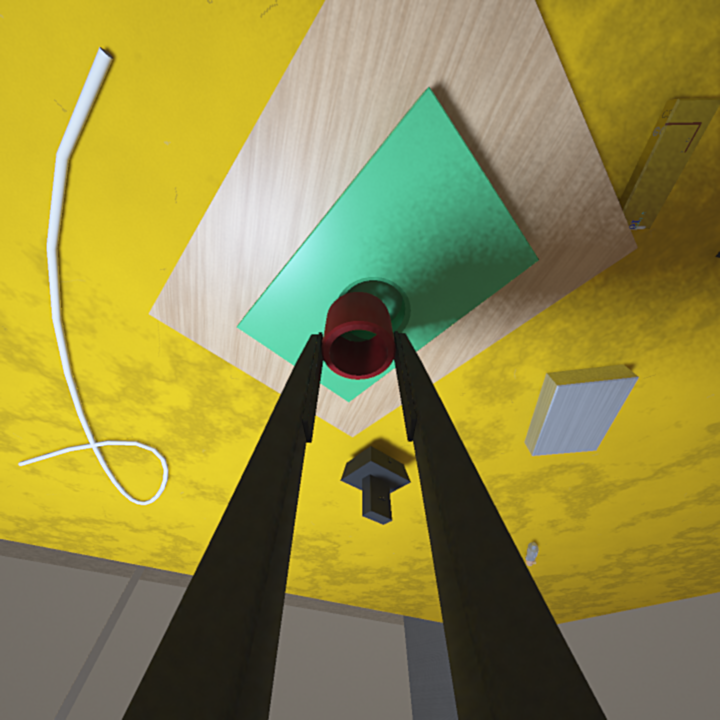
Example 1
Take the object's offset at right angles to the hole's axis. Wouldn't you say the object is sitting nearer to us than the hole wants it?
No
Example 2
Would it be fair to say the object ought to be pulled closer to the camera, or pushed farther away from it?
pulled
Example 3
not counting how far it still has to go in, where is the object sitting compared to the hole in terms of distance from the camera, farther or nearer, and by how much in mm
farther, 3 mm
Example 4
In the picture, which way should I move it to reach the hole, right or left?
right
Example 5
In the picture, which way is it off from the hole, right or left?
left
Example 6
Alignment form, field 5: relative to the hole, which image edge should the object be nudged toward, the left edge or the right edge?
Right edge
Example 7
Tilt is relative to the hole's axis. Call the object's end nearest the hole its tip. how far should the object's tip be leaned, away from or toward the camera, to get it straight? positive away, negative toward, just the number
+3°
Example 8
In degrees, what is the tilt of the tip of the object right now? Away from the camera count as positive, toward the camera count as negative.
-3°
